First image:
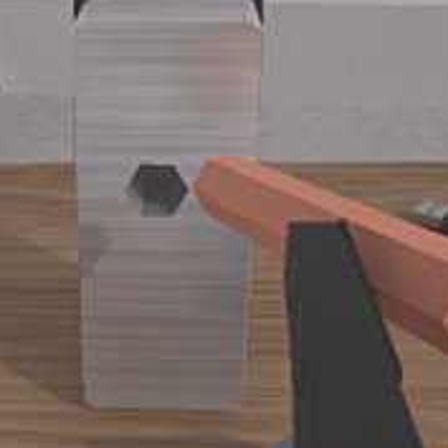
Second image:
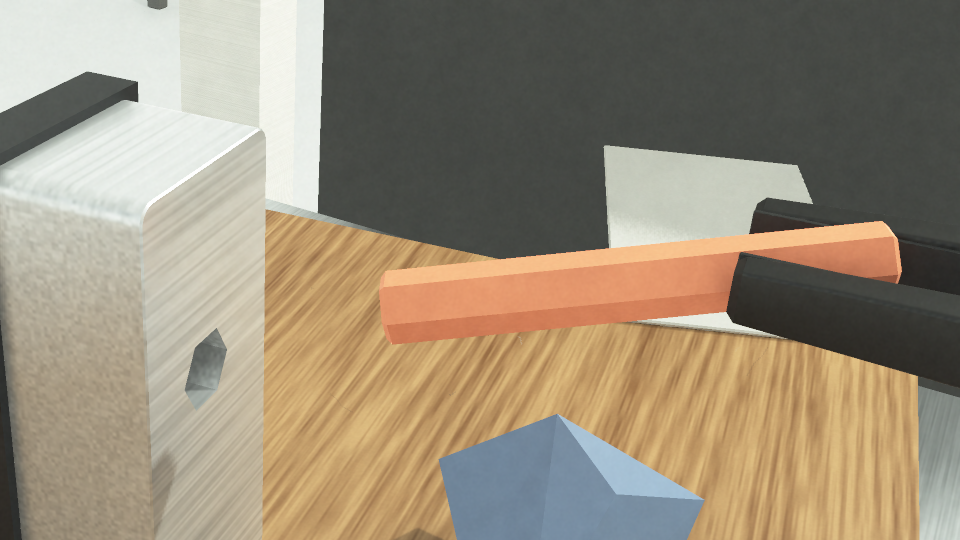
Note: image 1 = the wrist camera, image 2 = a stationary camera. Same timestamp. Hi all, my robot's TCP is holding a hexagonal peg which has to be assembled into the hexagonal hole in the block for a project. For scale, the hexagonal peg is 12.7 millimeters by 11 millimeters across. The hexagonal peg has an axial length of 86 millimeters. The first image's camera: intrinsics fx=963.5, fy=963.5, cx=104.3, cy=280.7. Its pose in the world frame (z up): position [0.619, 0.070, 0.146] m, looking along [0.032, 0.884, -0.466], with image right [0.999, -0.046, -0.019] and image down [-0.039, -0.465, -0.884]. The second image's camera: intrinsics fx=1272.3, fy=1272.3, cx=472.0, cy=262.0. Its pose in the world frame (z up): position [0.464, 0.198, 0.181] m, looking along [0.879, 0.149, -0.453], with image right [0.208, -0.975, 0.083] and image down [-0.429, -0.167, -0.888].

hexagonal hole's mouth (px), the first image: [156, 190]
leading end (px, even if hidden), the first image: [220, 184]
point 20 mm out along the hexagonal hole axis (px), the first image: [154, 227]
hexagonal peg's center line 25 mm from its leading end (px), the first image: [273, 210]
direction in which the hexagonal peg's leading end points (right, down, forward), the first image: [-0.25, -0.27, 0.93]
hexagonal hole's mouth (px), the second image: [206, 369]
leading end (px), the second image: [383, 308]
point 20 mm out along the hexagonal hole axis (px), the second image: [312, 397]
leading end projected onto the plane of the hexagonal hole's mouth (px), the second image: [242, 273]
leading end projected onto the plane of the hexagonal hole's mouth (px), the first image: [216, 138]
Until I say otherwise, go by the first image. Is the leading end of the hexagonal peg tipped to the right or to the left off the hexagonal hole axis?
left
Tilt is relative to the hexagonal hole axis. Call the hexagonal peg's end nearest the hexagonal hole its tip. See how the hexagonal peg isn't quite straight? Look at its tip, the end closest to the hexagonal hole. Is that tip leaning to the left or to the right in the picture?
Left
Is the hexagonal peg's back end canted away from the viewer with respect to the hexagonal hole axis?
no
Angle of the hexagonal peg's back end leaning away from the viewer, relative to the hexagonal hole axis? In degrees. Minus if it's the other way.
-11
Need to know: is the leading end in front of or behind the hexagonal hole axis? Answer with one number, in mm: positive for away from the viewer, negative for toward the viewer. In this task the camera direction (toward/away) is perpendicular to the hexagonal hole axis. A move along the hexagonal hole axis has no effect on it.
-12.1
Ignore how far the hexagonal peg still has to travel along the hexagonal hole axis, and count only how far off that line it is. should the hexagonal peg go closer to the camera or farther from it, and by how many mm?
farther from the camera, 12.1 mm
